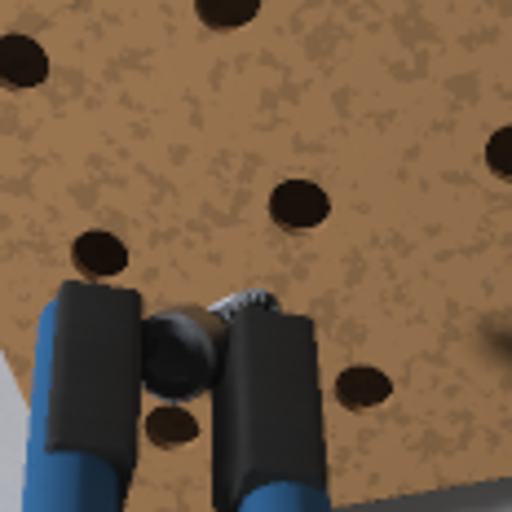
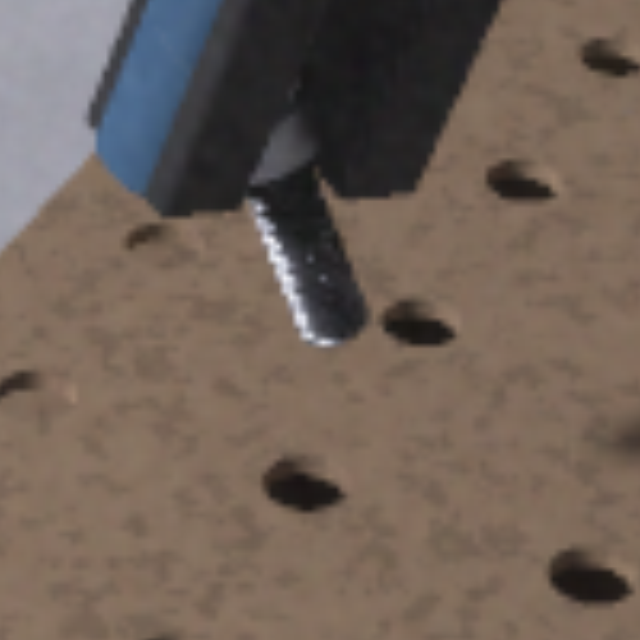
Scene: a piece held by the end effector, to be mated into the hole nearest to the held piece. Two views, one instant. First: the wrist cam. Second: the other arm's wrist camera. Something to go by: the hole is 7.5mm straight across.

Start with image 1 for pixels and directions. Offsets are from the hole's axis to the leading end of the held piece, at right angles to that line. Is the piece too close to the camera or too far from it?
Too far
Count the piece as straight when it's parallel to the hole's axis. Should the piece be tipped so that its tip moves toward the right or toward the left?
Its tip should move toward the left.
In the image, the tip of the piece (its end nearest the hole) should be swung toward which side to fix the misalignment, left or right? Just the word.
left
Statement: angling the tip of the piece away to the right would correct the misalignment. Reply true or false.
false
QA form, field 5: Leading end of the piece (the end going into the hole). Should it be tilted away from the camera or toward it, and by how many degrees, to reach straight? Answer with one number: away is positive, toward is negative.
-12°
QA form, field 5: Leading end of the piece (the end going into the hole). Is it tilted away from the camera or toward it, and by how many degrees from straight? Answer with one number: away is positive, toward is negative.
12°
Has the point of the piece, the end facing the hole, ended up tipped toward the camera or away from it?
Away from it
